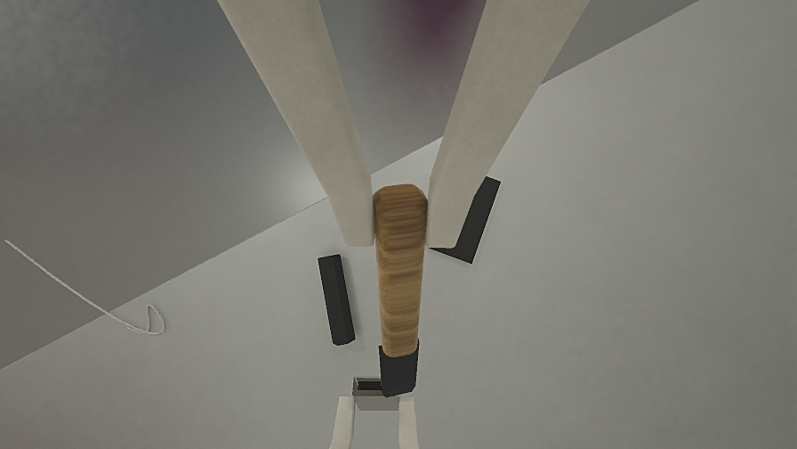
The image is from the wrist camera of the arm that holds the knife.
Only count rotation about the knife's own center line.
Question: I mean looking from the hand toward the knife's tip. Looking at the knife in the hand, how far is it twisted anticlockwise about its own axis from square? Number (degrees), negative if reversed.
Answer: 13.1

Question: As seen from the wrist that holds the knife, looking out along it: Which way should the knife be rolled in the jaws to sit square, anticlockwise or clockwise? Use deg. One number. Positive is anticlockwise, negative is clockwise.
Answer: -13.1
